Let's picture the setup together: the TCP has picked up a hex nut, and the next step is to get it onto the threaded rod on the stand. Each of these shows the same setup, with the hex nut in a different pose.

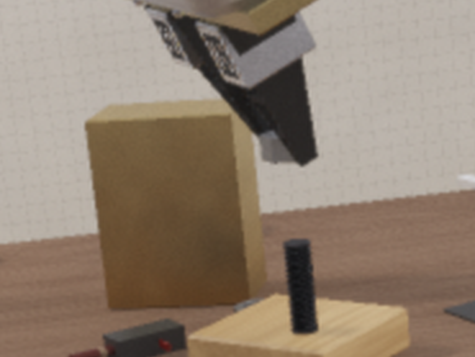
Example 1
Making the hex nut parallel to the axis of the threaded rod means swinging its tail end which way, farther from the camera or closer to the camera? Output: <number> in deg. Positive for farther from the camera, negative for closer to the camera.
0
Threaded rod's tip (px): (296, 241)
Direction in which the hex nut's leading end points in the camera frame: [0.08, 0.94, 0.32]
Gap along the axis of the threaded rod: 23 mm

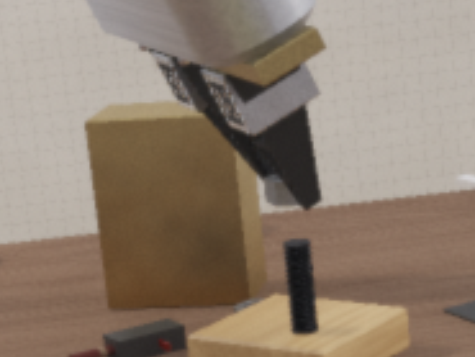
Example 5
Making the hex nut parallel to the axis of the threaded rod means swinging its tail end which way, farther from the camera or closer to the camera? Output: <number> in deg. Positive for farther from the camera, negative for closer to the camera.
0
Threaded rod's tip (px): (296, 241)
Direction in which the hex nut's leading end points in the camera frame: [0.08, 0.94, 0.33]
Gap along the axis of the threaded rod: 11 mm

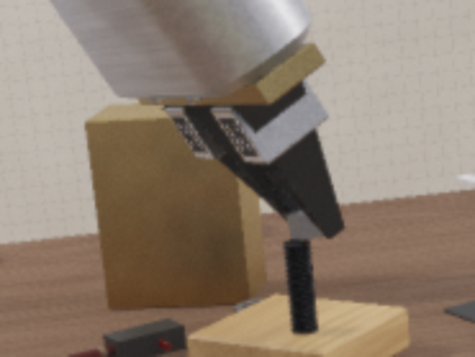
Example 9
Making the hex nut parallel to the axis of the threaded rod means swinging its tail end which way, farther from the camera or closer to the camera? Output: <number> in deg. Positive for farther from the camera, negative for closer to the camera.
-6
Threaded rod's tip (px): (296, 241)
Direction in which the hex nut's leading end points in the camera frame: [0.20, 0.95, 0.23]
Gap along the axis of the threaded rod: 1 mm

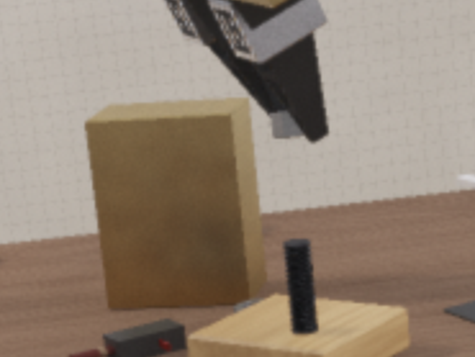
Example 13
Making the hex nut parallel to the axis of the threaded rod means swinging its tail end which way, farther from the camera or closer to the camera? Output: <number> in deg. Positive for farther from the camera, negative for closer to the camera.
-8
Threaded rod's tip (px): (296, 241)
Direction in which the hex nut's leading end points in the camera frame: [0.12, 0.98, 0.18]
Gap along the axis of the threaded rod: 29 mm
